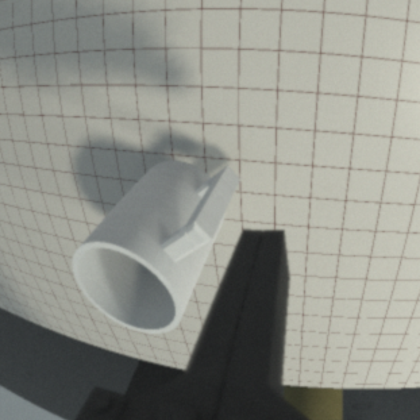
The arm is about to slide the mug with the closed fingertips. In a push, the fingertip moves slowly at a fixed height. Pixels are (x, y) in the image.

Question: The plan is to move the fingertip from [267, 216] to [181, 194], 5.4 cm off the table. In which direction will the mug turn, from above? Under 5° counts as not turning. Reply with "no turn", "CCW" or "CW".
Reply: CCW
